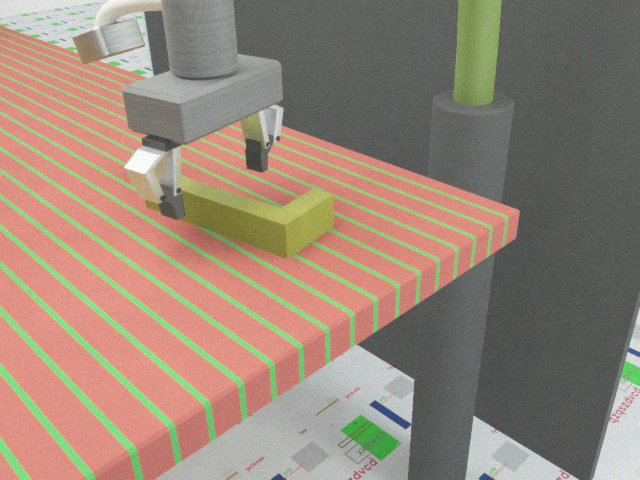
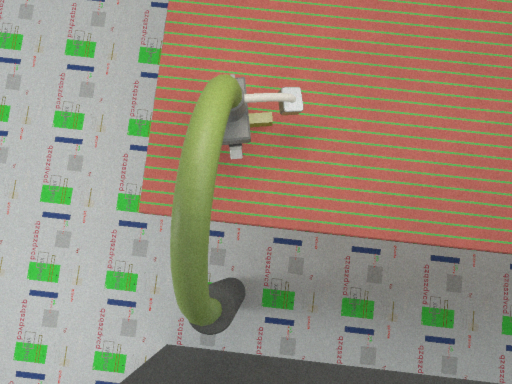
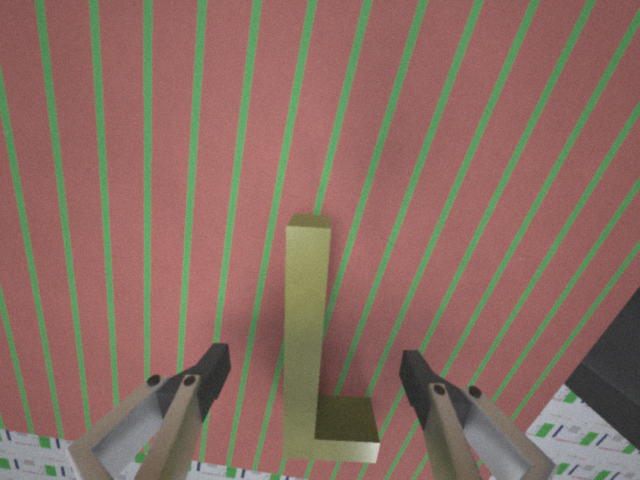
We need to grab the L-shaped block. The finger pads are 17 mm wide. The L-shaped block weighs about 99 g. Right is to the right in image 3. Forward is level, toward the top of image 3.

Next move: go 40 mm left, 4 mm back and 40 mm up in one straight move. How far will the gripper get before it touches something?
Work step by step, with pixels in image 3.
Path of the gripper's tip: [315, 359] to [204, 455]
Height above the table: 28 mm to 68 mm
Nothing is in the way.
Answer: All the way
